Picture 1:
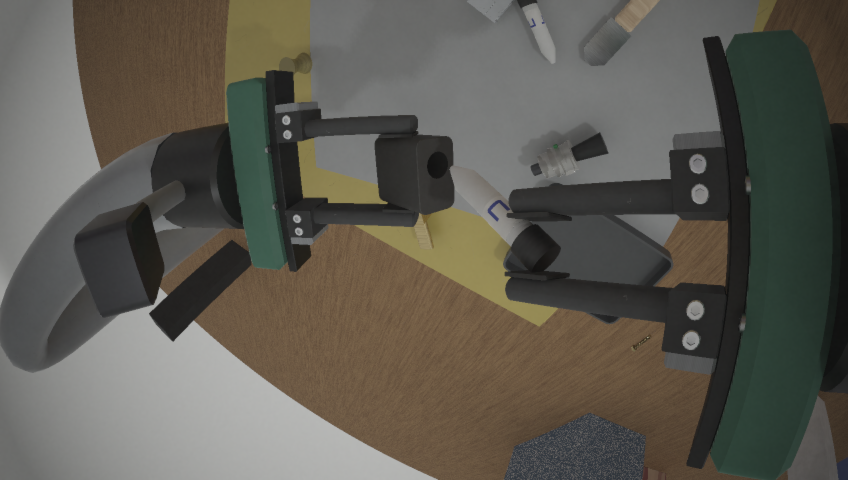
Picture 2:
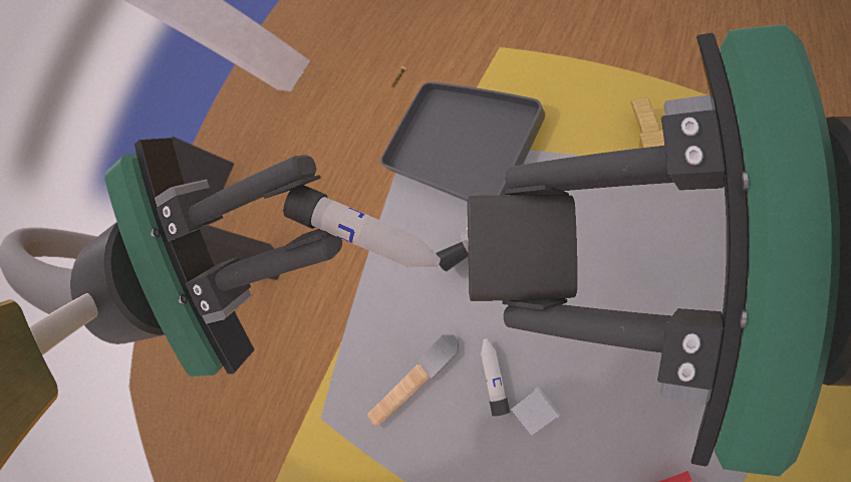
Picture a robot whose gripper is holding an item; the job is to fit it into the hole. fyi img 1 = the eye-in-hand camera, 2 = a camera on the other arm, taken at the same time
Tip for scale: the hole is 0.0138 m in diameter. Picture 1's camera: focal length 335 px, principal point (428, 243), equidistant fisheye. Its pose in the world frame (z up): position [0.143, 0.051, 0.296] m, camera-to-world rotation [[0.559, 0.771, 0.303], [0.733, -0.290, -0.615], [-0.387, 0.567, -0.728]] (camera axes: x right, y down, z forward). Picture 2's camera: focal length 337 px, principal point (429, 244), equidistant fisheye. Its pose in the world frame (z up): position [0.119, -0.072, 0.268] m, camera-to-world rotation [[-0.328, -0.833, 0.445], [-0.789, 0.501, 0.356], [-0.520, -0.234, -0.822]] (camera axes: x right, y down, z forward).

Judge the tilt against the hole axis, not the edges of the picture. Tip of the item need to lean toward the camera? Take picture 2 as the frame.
Yes
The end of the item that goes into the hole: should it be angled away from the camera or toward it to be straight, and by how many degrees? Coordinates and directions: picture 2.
Toward the camera, 7°
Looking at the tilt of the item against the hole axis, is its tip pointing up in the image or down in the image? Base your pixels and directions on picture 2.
down
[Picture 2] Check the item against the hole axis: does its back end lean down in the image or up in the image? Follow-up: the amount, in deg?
up, 24 deg
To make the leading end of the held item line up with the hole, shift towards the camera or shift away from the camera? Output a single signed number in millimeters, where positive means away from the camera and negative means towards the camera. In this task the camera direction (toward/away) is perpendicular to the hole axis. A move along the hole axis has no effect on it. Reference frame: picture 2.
0.9
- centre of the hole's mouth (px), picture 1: (437, 165)
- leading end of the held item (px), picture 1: (452, 168)
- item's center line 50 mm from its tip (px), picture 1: (522, 236)
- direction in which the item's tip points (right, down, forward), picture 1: [-0.51, -0.65, 0.56]
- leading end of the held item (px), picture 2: (439, 262)
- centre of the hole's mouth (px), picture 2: (469, 262)
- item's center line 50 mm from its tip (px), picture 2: (322, 212)
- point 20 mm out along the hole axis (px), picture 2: (417, 263)
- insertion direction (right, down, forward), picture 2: [1.00, -0.02, -0.09]
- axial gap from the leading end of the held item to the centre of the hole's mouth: 11.5 mm
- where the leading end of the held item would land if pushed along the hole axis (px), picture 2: (469, 262)
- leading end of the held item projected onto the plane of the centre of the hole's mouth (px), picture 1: (436, 165)
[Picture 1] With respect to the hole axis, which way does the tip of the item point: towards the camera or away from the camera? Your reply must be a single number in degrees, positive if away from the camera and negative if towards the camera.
0
